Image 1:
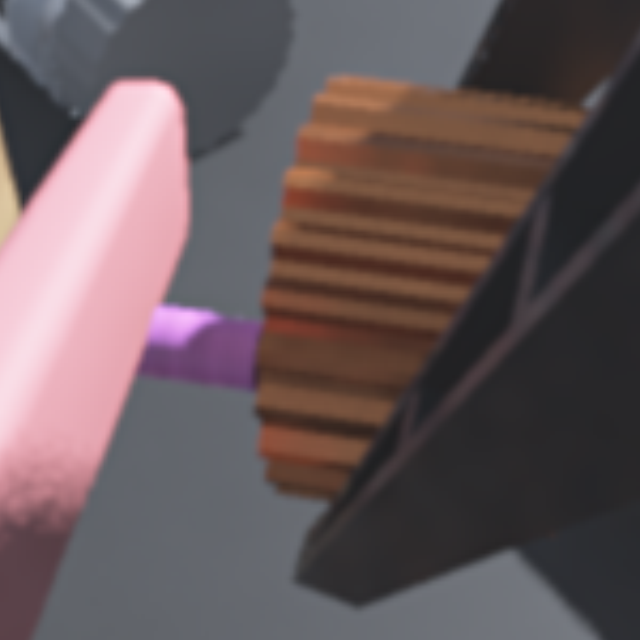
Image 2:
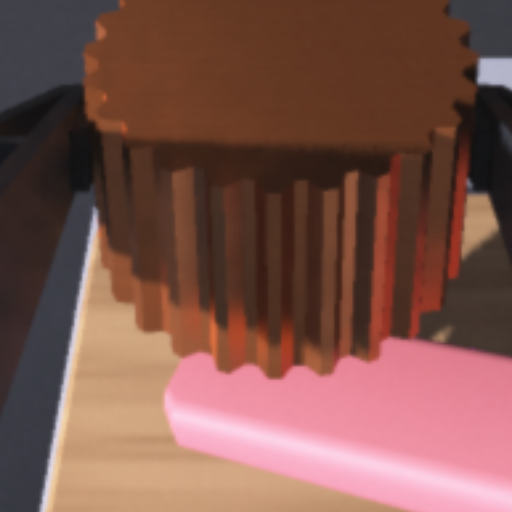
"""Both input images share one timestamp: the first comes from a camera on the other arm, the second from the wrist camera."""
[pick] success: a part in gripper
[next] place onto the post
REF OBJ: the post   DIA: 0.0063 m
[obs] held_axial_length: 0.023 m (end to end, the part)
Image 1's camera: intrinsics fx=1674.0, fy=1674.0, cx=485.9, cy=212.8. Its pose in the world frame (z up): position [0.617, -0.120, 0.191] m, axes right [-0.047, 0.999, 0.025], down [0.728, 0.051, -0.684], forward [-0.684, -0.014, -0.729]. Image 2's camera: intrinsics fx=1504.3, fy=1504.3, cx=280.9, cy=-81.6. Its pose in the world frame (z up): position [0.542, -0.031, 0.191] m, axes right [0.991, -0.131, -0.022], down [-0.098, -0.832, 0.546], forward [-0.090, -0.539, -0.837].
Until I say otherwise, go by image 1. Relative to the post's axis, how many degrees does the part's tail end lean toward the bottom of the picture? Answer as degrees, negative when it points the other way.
1
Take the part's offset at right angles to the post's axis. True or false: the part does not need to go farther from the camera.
False
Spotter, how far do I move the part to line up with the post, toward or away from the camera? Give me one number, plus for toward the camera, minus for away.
-7.4 mm
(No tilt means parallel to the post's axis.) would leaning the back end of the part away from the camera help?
yes
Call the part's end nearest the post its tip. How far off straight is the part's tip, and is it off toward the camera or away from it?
2°, away from the camera
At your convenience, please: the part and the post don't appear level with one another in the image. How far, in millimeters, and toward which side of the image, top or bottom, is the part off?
Toward the top, 6.8 mm
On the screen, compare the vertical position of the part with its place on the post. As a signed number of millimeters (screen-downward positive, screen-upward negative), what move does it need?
+6.8 mm
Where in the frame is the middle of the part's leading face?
(314, 284)
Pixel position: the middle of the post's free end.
(261, 357)
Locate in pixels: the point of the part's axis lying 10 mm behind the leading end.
(431, 300)
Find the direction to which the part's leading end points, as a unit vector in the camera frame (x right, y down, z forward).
[-0.98, -0.13, 0.12]
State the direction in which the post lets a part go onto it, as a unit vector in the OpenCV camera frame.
[-0.99, -0.12, 0.08]
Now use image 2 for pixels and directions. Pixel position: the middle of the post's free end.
(291, 199)
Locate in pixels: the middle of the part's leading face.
(281, 232)
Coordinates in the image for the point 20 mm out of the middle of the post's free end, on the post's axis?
(286, 50)
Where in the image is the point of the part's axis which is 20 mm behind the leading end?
(281, 76)
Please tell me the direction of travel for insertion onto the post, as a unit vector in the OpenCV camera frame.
[0.03, 0.84, 0.55]
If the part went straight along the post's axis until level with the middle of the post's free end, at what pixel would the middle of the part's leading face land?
(282, 270)
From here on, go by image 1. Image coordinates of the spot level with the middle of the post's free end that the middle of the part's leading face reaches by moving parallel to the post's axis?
(254, 276)
